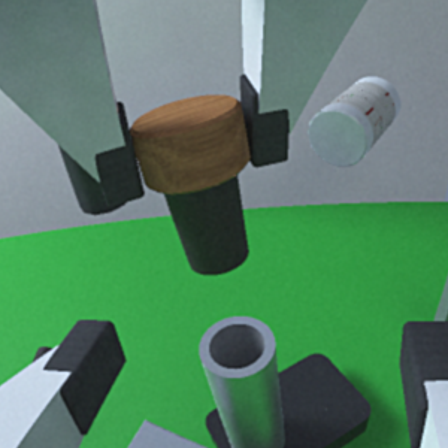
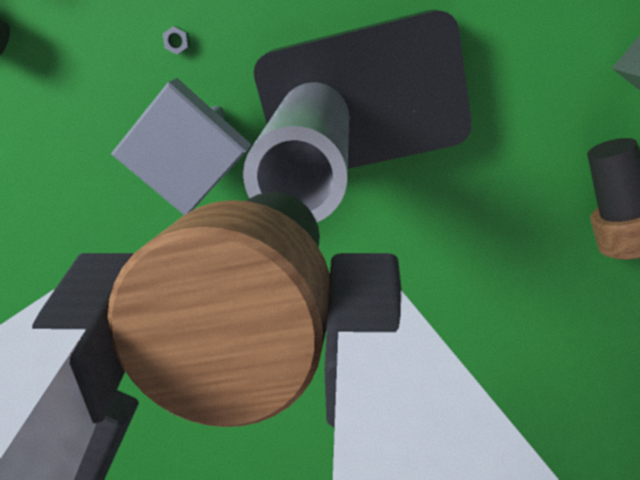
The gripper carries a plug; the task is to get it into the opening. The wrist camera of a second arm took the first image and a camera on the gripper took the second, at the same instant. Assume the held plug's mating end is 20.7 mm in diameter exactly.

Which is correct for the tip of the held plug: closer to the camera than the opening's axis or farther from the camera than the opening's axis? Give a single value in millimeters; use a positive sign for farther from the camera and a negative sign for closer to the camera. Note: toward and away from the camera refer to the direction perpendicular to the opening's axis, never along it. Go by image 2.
-0.8

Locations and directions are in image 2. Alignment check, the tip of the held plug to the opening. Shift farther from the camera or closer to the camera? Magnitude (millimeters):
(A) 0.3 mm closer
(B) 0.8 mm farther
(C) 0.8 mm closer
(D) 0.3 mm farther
B

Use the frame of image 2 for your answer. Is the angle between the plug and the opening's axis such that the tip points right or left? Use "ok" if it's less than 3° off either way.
Right

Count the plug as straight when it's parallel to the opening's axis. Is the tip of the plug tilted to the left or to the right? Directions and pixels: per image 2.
The tip is tilted to the right.

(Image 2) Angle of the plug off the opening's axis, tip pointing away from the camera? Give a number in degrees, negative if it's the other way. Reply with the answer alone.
+5

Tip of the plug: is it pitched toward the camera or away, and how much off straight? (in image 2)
Away, 5°

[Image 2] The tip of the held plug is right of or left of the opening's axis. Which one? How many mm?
0.3 mm left

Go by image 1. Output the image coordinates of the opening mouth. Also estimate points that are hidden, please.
(236, 345)

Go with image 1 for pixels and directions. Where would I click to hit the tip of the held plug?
(218, 256)

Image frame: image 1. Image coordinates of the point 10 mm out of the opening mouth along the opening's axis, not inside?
(233, 328)

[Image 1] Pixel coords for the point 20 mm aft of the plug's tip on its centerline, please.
(204, 198)

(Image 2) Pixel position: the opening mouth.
(295, 177)

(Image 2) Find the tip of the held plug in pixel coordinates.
(274, 236)

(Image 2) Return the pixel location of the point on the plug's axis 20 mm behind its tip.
(254, 268)

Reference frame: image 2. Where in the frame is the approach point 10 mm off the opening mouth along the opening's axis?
(291, 189)

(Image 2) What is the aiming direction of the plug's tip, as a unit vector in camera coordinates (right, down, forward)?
[0.11, -0.30, 0.95]

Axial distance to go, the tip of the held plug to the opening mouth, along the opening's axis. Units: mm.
43.6 mm

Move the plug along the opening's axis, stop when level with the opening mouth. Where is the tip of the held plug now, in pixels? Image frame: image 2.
(294, 174)

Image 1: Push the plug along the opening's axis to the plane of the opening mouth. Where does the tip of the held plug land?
(236, 343)

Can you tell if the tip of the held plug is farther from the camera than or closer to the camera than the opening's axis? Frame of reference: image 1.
Farther

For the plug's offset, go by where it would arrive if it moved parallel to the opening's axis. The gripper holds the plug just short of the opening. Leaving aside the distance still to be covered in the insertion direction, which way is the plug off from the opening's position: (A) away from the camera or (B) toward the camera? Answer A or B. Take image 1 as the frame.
A
